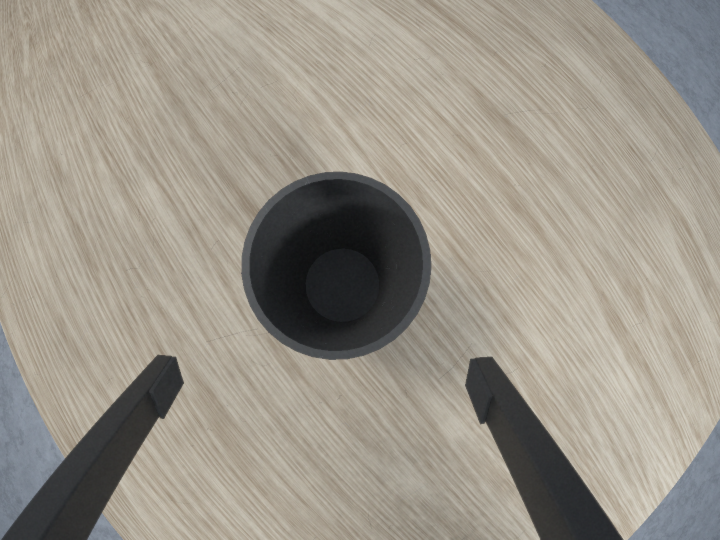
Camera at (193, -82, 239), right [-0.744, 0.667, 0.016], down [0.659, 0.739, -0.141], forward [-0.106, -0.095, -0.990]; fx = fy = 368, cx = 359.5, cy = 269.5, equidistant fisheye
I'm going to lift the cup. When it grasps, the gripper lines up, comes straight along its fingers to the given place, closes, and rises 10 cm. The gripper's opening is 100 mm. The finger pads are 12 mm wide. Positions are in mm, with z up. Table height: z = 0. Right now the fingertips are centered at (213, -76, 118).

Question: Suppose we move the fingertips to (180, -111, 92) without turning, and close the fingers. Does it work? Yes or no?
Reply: Yes

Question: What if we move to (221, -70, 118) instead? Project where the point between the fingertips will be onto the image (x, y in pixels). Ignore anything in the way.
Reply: (313, 404)

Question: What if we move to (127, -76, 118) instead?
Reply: (499, 209)
